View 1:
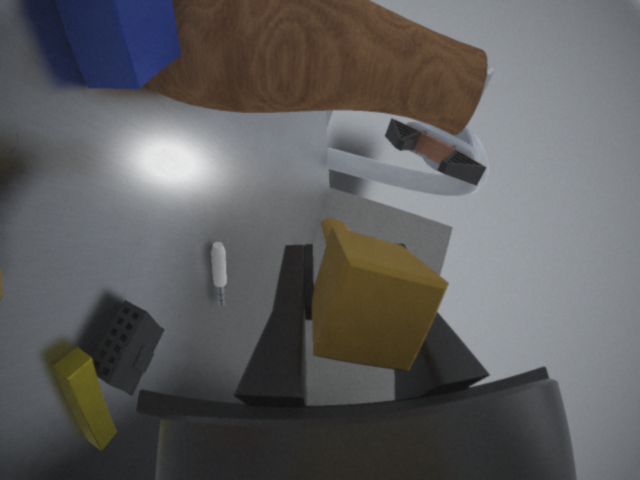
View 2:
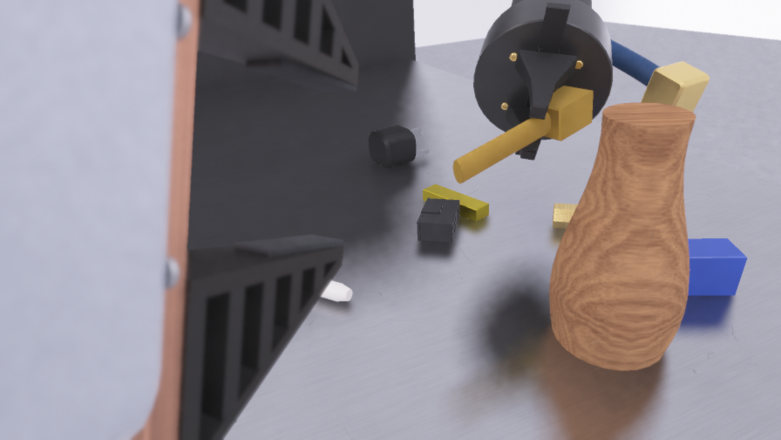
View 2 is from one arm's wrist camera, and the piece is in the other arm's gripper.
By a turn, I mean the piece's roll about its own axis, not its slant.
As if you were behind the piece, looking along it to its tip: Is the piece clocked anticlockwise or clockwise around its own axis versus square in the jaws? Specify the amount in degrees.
Clockwise, 16°
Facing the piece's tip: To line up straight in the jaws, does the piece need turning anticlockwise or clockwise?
Clockwise
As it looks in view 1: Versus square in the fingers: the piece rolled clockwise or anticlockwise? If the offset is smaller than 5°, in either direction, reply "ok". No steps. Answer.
Clockwise
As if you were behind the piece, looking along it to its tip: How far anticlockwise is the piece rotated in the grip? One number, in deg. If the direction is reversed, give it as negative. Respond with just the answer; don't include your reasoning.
-16
